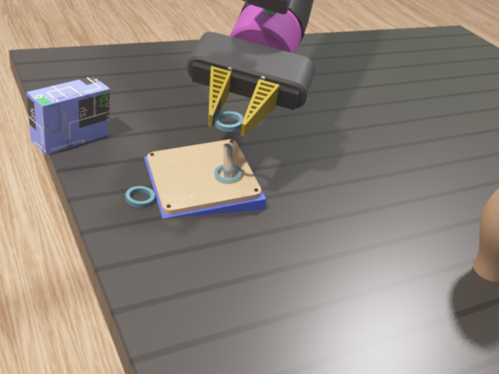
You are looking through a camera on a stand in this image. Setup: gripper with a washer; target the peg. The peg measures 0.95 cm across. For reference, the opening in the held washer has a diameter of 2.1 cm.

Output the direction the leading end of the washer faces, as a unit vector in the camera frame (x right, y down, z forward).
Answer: [-0.02, 0.78, 0.62]

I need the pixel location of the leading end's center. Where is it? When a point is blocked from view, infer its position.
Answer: [229, 123]

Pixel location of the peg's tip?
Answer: [227, 145]

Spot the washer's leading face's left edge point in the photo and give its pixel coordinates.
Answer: [214, 123]

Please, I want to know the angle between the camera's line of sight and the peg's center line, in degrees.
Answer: 55 degrees

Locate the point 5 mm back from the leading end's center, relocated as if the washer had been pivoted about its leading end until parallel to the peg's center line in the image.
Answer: [229, 119]

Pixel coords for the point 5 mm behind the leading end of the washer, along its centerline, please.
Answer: [229, 119]

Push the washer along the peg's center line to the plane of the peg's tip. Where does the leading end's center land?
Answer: [229, 145]

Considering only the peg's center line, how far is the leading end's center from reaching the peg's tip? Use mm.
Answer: 26.0 mm

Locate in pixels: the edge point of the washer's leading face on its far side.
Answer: [229, 115]

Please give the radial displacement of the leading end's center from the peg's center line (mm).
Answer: 1.5 mm
